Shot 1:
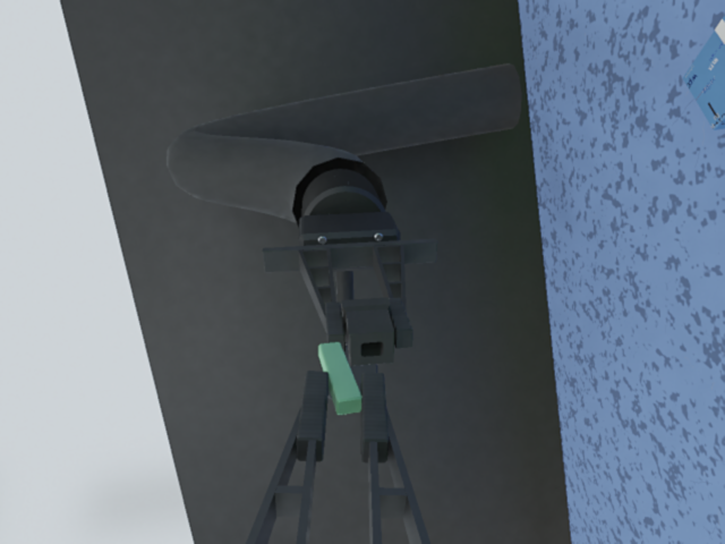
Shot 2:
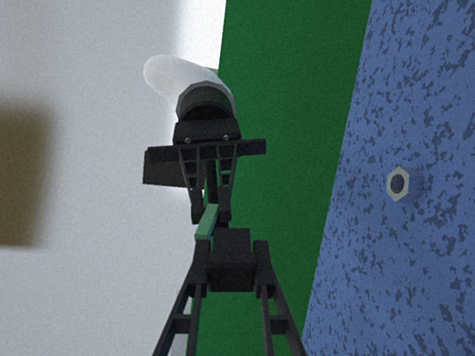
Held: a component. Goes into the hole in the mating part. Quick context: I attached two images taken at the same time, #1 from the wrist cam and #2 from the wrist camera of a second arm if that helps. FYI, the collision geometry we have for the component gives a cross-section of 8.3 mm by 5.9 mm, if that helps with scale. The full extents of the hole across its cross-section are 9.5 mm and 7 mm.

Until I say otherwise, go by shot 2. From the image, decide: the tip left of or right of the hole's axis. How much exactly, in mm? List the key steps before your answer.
Tip at (201, 238), hole at (231, 239)
Gap along the axis ≈ 9.8 mm
Pushed straight in, it lands at (199, 250)
Its miss has a component of 31.5 px left
Scale that way ≈ 1.85 px/mm
Offset = 31.5 / 1.85 = 17.0 mm
So: left, 17.0 mm
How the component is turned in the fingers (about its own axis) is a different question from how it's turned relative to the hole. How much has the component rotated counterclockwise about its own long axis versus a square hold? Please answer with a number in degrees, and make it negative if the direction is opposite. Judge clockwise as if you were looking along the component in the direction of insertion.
1
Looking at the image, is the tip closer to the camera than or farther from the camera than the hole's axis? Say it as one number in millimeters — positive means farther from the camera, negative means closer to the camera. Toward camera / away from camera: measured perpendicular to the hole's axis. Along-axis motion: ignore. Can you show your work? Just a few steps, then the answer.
Tip at (201, 238), hole at (231, 239)
Gap along the axis ≈ 9.8 mm
Pushed straight in, it lands at (199, 250)
Its miss has a component of 13.8 px farther from the camera
Scale that way ≈ 1.38 px/mm
Offset = 13.8 / 1.38 = 10.0 mm
So: 10.0
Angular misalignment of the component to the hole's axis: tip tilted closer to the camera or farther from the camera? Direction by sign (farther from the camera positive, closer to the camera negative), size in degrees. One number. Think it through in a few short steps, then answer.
Tip at (201, 238)
30 mm back along its center line: (211, 211)
If it were straight, that would be at (205, 208)
The difference has a component of 2.8 px farther from the camera
At about 1.21 px/mm, that's 2.8 / 1.21 = 2.3 mm
Its tail end leans asin(2.3 / 30) = 4° that way, so its tip points closer to the camera
So: -4
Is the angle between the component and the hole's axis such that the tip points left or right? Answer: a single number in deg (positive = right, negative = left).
-9
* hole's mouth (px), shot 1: (372, 349)
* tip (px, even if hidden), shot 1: (329, 349)
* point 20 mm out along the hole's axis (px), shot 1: (378, 380)
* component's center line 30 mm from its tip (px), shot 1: (345, 395)
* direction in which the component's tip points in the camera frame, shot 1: [-0.24, -0.34, 0.91]
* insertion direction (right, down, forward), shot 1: [-0.11, -0.43, 0.89]
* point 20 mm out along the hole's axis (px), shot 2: (232, 216)
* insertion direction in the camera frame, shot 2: [0.01, 0.50, -0.87]
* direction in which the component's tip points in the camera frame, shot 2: [-0.13, 0.42, -0.90]
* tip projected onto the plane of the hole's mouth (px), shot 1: (328, 334)
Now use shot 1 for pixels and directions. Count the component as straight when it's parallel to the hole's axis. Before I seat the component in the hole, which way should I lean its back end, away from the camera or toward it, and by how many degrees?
Away from the camera, by 4 degrees.
